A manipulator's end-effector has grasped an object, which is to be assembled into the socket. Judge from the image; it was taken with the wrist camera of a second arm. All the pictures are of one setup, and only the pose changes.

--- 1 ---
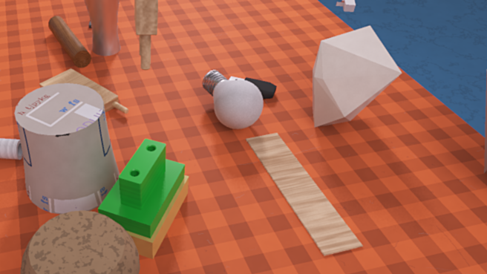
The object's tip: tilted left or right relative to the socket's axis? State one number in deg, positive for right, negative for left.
-2
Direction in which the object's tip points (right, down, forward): [-0.01, 0.84, 0.54]

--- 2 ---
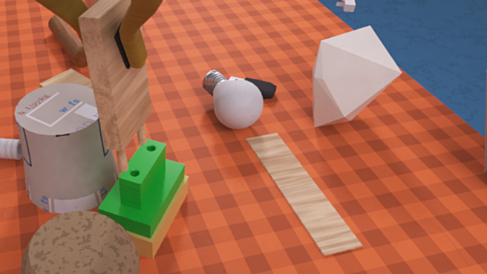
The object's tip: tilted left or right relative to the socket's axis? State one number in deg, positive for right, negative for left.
5
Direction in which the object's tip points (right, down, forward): [0.11, 0.72, 0.69]

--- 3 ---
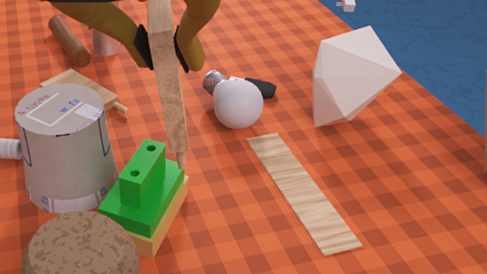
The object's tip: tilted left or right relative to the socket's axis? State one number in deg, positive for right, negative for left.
9
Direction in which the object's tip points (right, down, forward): [0.18, 0.63, 0.75]

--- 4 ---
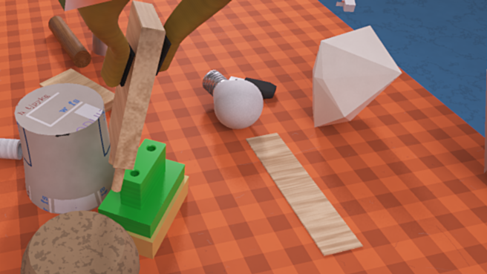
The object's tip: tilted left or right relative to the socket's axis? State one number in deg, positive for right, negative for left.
-14
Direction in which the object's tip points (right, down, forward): [-0.21, 0.77, 0.60]

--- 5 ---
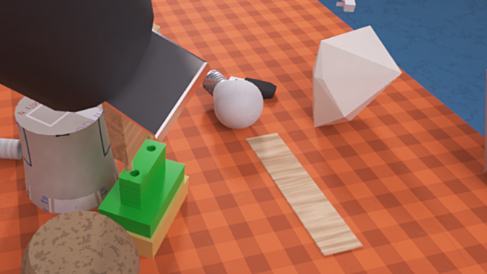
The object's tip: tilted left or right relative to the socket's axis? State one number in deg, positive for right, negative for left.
2
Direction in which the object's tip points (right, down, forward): [0.05, 0.41, 0.91]

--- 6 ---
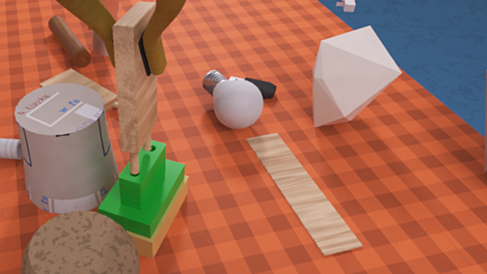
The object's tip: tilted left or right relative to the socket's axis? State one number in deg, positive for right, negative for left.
0
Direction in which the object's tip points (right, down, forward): [0.03, 0.77, 0.64]

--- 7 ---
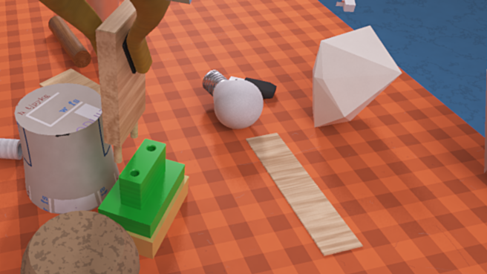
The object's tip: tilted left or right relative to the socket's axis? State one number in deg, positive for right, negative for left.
-1
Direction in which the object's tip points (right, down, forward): [0.00, 0.67, 0.74]

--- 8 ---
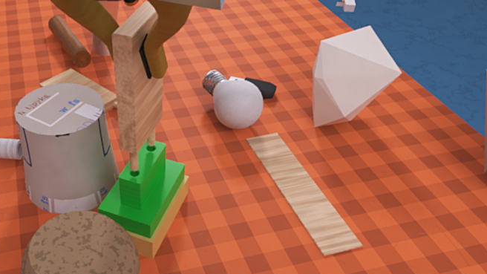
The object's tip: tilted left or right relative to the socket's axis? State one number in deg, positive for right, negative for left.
0
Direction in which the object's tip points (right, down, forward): [0.02, 0.69, 0.73]
